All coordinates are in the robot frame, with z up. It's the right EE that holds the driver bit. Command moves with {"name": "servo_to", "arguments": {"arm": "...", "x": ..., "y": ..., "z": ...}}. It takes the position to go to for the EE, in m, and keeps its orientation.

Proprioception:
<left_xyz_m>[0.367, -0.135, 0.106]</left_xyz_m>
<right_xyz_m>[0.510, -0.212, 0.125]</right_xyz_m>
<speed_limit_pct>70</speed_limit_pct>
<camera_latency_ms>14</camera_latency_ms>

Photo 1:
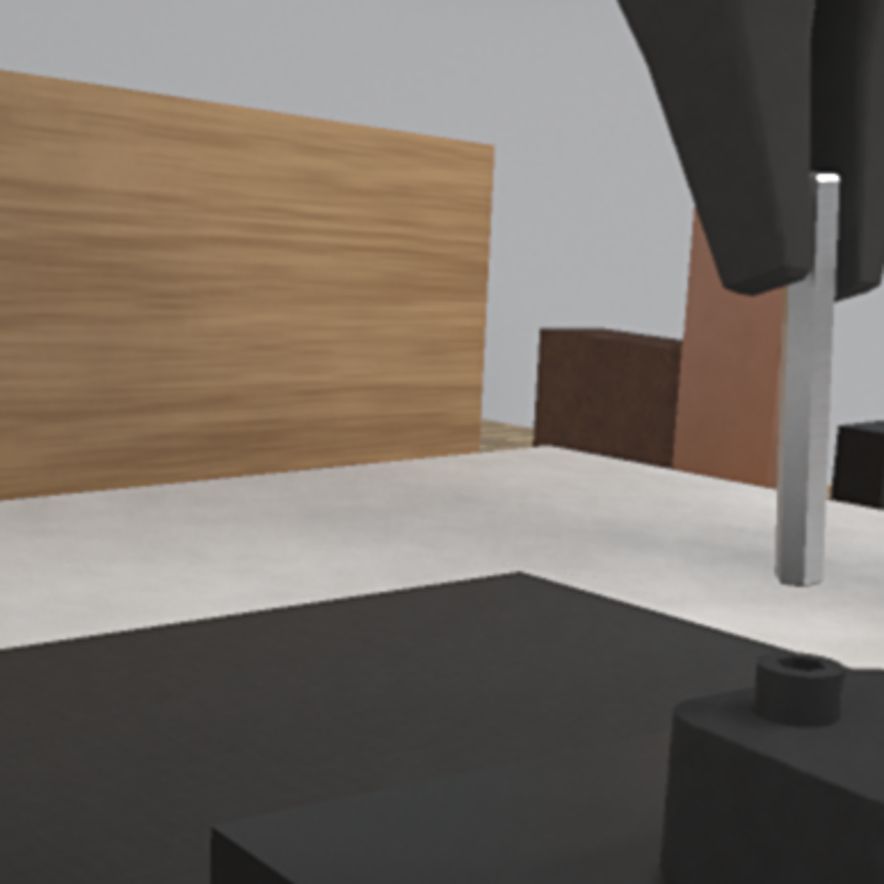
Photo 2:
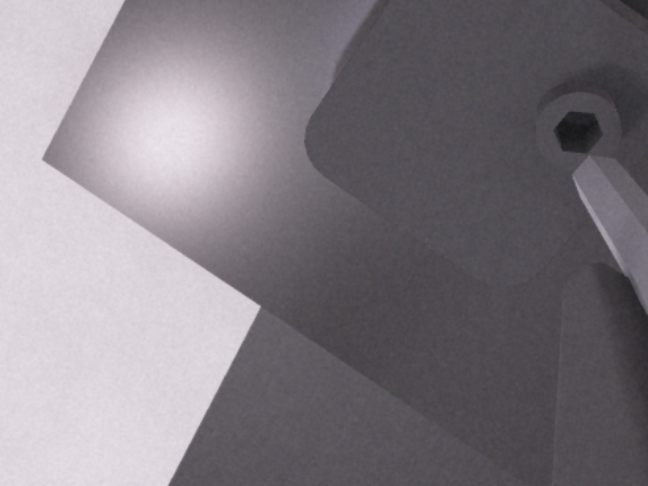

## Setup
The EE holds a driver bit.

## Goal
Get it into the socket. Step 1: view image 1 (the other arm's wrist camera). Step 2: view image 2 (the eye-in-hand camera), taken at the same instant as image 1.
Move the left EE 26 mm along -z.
{"name": "servo_to", "arguments": {"arm": "left", "x": 0.367, "y": -0.135, "z": 0.080}}
